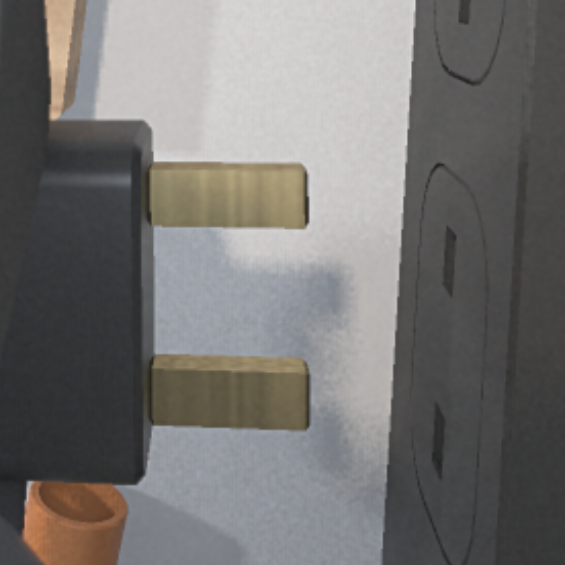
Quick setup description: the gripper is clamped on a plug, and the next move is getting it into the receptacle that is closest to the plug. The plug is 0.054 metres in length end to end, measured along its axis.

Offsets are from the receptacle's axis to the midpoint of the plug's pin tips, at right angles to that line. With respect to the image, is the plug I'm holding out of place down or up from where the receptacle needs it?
up
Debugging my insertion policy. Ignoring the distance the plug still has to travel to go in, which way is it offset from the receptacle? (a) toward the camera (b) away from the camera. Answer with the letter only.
a
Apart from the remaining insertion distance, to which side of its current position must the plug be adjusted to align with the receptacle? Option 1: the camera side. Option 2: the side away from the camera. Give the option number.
2
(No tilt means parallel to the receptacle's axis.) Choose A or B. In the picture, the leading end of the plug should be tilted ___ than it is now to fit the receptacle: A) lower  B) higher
A
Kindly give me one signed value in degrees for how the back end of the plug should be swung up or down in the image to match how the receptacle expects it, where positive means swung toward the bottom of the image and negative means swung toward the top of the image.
-4°
